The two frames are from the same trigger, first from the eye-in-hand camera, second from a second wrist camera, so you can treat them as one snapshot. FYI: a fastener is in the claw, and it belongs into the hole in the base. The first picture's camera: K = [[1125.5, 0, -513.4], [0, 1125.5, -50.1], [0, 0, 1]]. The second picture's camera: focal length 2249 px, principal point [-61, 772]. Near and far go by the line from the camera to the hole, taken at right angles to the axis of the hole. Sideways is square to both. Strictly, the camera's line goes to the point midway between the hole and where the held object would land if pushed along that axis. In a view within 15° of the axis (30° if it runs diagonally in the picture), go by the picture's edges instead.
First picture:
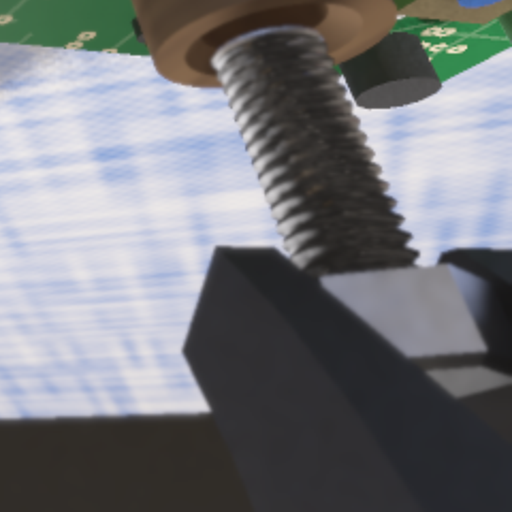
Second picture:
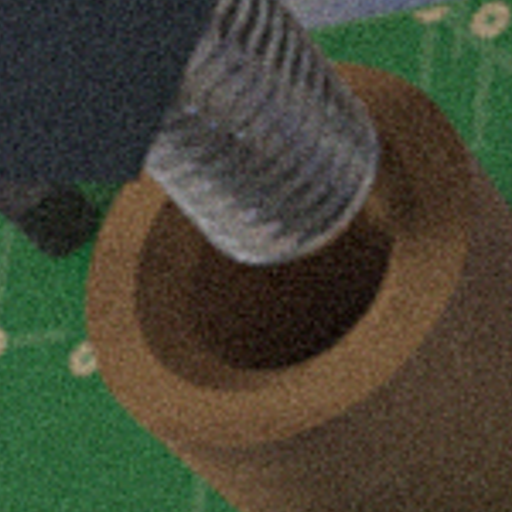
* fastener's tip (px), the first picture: [265, 47]
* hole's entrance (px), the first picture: [271, 42]
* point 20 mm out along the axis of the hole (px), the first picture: [370, 281]
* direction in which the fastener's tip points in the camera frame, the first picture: [0.01, -0.84, 0.55]
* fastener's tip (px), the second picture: [292, 181]
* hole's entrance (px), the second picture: [270, 251]
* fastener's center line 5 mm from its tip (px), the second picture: [239, 117]
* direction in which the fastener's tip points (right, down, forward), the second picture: [0.54, 0.29, 0.79]
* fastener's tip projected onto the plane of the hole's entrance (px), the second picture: [306, 198]
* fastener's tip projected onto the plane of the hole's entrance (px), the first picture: [259, 31]
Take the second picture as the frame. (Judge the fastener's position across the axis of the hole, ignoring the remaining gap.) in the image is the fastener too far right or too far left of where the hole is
too far right
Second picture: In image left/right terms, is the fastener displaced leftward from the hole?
No
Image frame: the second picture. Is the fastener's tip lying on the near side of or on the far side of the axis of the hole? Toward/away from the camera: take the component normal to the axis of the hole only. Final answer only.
far side
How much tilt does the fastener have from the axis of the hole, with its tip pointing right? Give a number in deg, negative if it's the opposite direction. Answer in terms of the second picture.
0
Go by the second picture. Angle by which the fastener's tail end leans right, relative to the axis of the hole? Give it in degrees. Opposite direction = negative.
0
